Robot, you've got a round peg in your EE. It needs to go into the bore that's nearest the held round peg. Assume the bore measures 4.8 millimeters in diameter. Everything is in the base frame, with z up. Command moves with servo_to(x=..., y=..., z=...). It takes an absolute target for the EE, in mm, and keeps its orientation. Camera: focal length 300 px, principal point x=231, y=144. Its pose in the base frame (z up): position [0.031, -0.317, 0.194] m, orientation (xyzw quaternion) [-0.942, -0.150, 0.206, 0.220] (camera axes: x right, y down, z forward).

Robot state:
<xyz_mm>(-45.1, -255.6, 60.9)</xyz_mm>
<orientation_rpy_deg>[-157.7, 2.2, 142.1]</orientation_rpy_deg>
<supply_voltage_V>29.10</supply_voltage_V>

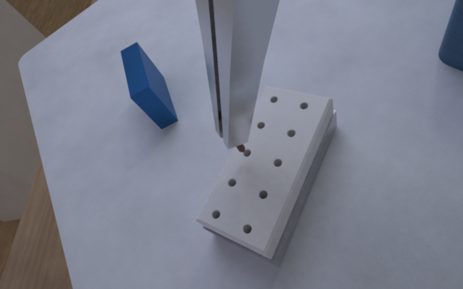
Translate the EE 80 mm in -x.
servo_to(x=-125.1, y=-255.6, z=60.9)
